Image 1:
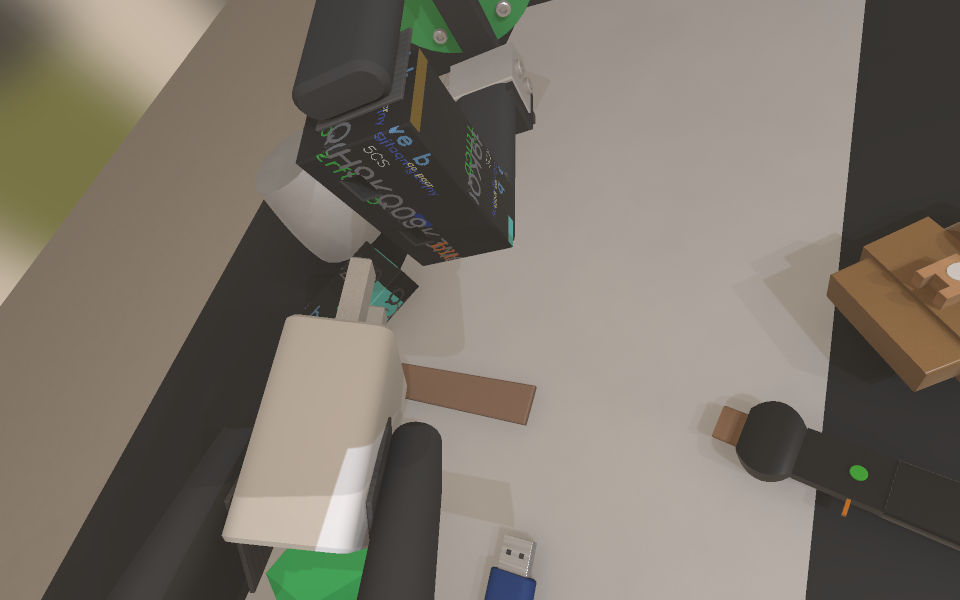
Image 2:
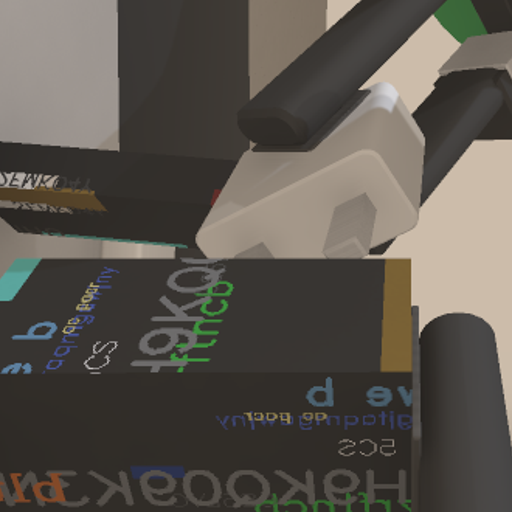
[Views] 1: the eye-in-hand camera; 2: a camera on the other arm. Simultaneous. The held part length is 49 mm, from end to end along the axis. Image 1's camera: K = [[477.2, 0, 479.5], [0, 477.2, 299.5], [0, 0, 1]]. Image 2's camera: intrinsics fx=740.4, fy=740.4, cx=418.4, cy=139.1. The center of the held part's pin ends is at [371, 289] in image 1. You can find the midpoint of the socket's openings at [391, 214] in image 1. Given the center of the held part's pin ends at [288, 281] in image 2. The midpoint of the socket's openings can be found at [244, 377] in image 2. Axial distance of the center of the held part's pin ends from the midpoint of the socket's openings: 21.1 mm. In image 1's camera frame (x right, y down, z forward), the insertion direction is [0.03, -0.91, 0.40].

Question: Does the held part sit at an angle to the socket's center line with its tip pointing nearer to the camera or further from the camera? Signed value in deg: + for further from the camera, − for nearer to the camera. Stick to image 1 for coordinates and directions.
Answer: +1

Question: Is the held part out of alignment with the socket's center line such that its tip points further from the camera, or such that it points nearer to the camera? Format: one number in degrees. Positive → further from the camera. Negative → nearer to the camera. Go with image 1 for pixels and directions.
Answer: +1

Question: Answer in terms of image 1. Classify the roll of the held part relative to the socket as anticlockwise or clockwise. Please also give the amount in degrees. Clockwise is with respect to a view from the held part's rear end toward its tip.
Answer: 30° clockwise

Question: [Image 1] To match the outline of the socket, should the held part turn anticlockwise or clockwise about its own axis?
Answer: anticlockwise

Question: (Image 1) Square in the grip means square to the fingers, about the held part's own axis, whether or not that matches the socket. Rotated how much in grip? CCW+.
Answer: -2°

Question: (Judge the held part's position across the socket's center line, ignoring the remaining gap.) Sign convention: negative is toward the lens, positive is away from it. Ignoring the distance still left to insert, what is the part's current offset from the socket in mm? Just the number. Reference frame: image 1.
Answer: -2

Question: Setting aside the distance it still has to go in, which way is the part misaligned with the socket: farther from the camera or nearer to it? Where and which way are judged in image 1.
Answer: Nearer

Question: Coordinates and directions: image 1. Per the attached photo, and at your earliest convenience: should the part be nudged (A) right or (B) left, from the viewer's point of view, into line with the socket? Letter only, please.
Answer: A
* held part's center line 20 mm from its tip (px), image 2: [309, 217]
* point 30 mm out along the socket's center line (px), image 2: [277, 248]
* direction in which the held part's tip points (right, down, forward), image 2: [-0.04, 0.43, -0.90]
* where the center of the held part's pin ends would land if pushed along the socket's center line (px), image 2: [266, 378]
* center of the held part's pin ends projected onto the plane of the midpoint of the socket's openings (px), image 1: [383, 208]

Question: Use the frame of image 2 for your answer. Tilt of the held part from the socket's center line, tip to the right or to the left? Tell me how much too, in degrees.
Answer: 4° left

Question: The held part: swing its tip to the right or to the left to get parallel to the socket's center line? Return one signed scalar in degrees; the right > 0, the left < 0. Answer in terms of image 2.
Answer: +4
